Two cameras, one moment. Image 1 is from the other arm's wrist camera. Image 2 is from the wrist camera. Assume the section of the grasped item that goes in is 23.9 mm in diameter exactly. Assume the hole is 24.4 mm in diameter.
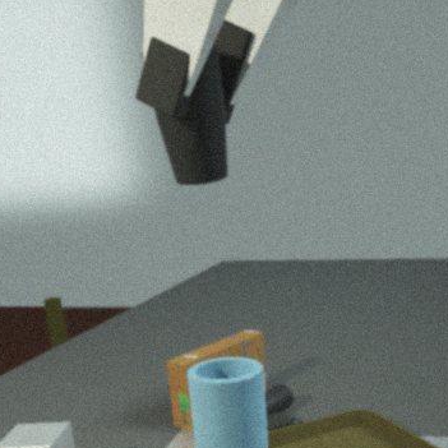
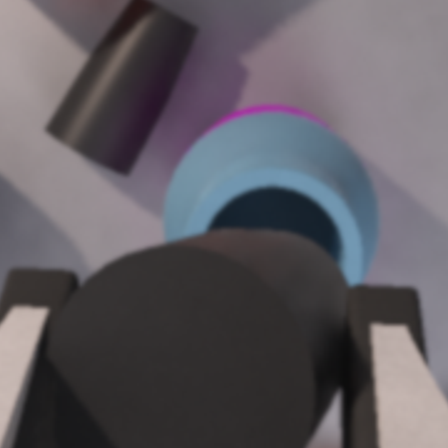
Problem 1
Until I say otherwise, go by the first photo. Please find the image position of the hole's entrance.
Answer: [225, 368]
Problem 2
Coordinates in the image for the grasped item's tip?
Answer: [202, 178]
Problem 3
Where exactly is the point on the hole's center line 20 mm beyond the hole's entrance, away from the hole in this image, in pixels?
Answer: [221, 321]
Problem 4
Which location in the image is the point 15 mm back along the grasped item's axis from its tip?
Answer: [194, 135]
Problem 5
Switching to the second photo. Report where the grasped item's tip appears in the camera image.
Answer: [274, 313]
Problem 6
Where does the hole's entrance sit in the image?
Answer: [272, 258]
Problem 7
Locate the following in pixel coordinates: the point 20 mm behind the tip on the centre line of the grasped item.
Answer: [234, 343]
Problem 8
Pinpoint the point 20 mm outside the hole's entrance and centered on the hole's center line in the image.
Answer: [272, 274]
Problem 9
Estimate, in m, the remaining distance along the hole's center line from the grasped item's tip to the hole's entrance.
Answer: 0.0746 m
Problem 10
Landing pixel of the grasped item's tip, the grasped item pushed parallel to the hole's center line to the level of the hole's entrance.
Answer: [272, 242]
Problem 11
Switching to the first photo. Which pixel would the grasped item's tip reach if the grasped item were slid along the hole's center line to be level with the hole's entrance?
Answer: [219, 368]
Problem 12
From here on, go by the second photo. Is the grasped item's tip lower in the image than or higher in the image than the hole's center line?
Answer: higher
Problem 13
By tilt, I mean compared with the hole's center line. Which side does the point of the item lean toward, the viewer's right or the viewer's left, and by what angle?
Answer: The viewer's right, 12°
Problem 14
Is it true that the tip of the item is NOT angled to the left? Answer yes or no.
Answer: yes
